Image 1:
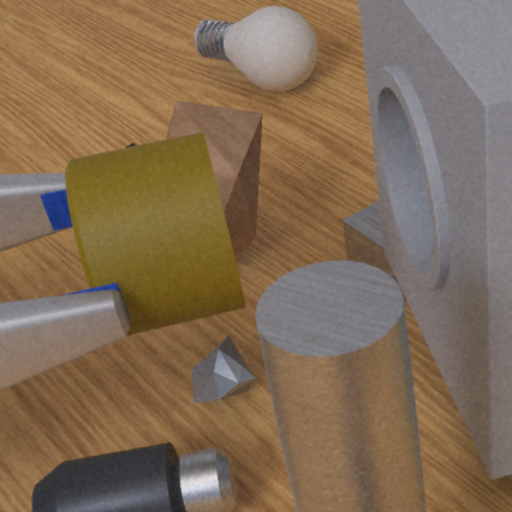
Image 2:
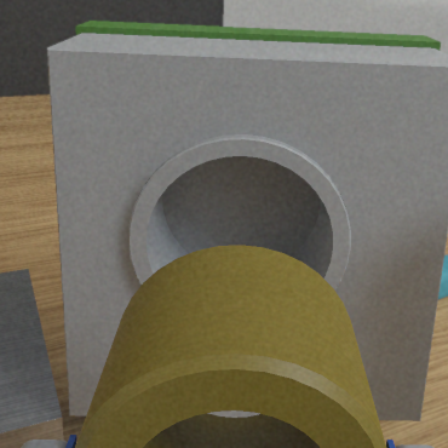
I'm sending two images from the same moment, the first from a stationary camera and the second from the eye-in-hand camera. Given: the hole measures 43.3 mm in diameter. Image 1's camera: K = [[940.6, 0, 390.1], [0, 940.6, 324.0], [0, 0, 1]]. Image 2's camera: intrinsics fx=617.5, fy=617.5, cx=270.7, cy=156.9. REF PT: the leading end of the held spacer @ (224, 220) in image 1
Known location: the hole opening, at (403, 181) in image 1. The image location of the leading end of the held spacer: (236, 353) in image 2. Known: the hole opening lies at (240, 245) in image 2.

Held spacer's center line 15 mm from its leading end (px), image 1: (157, 235)
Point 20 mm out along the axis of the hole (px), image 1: (319, 200)
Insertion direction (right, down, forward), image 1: [0.96, -0.24, 0.15]
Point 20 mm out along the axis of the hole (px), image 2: (238, 288)
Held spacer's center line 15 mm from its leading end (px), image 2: (234, 415)
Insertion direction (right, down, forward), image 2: [-0.03, -0.30, 0.95]
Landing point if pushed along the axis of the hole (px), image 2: (240, 244)
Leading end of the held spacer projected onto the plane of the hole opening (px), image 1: (403, 181)
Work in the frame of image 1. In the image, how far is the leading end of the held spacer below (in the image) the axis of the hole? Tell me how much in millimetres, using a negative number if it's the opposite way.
-0.1
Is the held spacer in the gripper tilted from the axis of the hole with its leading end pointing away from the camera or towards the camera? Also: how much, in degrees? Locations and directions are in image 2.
0°
